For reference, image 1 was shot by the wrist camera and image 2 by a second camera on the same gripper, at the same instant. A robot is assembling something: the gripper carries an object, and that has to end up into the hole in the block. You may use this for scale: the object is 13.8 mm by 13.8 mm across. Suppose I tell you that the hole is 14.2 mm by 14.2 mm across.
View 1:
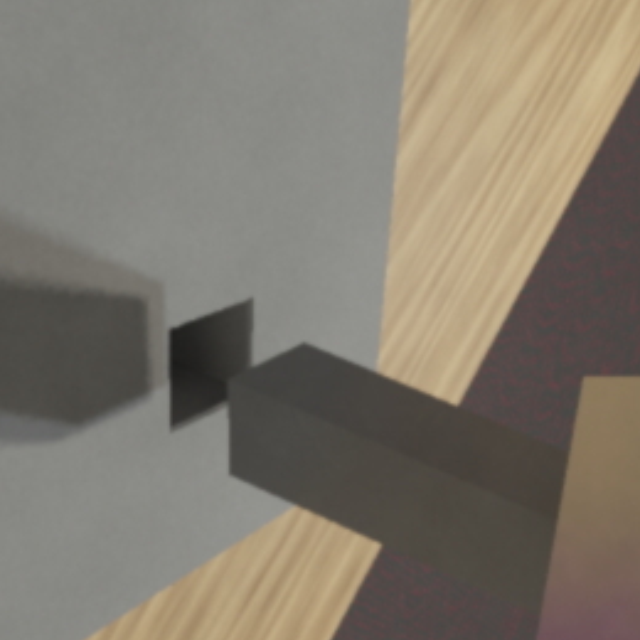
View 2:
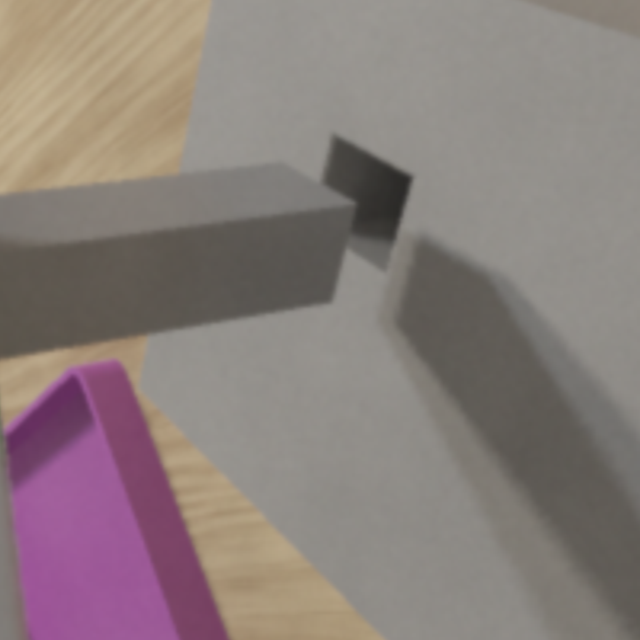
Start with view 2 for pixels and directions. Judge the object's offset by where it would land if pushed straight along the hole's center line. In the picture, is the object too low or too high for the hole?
It's too low in the picture.

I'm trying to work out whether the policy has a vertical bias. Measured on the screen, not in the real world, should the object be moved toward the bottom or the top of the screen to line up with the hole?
Top

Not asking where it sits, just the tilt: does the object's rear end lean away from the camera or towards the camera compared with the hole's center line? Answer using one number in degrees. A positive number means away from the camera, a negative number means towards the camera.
0

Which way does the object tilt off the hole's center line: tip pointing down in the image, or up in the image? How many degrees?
0°

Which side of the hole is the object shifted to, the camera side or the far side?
The camera side, 4 mm.

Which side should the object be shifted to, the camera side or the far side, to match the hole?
The far side, 4 mm.
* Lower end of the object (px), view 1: (267, 407)
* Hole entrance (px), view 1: (212, 363)
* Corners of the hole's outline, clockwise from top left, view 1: (171, 330), (251, 300), (249, 392), (173, 428)
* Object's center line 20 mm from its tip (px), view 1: (399, 465)
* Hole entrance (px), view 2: (358, 204)
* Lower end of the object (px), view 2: (306, 230)
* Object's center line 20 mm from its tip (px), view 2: (177, 249)
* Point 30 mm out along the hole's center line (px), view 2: (175, 229)
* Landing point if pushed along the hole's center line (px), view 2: (382, 220)
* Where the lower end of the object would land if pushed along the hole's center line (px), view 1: (187, 372)
